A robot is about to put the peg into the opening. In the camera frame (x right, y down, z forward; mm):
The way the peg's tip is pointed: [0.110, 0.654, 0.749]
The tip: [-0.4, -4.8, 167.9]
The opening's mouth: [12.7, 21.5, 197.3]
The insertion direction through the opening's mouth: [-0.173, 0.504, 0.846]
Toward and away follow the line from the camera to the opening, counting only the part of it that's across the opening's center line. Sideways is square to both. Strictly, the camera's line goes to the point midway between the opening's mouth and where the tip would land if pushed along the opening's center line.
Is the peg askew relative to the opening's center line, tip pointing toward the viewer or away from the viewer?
Toward
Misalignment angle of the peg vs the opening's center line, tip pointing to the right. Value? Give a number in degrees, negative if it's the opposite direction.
19
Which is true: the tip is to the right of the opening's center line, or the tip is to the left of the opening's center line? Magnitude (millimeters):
21.0 mm left
